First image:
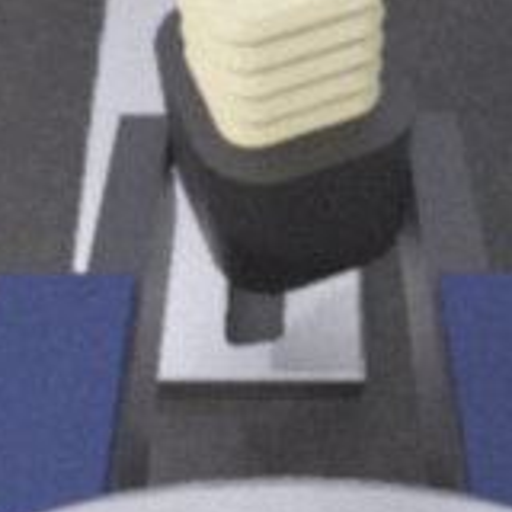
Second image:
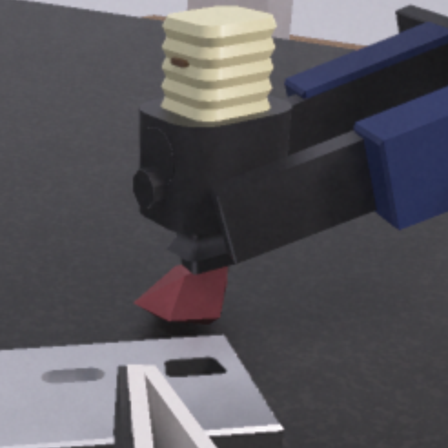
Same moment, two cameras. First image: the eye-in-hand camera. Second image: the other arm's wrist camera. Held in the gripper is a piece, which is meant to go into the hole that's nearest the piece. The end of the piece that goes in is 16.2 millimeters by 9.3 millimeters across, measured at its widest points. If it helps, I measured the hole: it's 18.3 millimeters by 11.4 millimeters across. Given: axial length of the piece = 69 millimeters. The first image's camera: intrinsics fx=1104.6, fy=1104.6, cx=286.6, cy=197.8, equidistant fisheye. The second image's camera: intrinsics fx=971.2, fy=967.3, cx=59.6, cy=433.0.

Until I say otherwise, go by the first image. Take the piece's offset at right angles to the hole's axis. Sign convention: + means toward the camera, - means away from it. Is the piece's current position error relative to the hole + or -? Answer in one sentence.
The error is +.
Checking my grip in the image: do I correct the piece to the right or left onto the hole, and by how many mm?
Left, 7 mm
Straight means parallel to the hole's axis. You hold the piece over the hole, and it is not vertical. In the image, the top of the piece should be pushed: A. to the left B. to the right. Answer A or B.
B
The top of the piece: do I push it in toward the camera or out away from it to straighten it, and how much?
In toward the camera, 2 degrees
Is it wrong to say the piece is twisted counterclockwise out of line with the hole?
No
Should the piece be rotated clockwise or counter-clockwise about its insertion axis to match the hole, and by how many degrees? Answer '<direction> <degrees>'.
clockwise 22
